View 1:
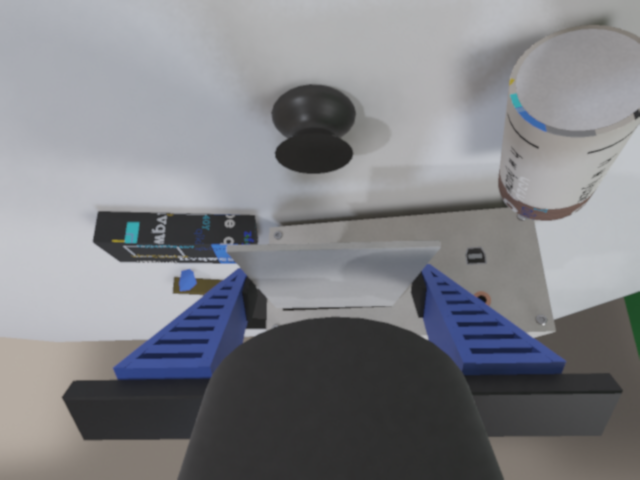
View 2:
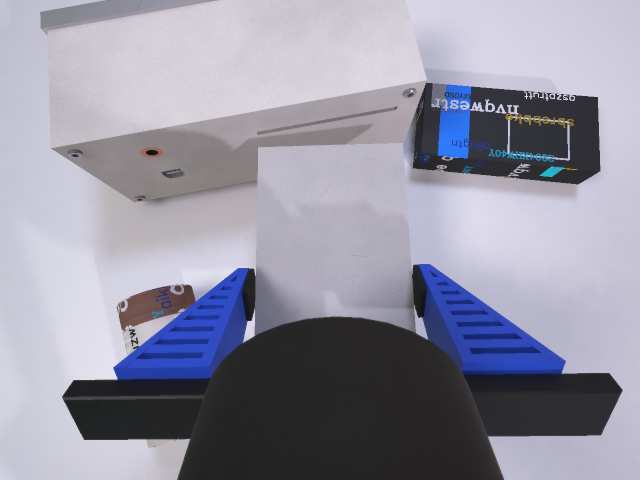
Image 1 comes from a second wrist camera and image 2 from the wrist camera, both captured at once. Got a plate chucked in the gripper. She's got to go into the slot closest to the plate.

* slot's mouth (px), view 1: (335, 306)
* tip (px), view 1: (334, 304)
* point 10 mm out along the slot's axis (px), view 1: (332, 303)
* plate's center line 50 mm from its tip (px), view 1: (333, 283)
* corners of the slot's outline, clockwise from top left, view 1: (282, 306), (391, 301), (392, 306), (282, 311)
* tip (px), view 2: (330, 145)
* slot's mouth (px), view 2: (327, 120)
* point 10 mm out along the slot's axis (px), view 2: (331, 143)
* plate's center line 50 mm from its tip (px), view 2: (333, 271)
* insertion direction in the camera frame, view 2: [-0.18, -0.96, 0.23]
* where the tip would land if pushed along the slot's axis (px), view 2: (325, 119)
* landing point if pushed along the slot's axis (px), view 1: (337, 308)

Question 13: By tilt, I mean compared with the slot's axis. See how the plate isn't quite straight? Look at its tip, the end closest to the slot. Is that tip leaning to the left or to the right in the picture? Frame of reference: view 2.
Right

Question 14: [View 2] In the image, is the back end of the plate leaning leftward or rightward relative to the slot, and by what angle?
Leftward, 9°

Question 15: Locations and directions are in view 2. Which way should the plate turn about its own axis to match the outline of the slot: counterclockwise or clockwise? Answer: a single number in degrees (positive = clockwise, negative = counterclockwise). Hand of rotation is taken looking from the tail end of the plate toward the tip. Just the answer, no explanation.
0

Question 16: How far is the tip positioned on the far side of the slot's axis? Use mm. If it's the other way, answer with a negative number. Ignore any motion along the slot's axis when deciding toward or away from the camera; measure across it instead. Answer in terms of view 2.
-1.2

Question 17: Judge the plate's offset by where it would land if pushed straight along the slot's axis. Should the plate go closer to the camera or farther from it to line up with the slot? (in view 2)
Farther

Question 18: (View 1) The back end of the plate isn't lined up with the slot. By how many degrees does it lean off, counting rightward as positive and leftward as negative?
+9°

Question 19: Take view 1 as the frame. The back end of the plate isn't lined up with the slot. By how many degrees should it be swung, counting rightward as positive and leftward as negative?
-9°
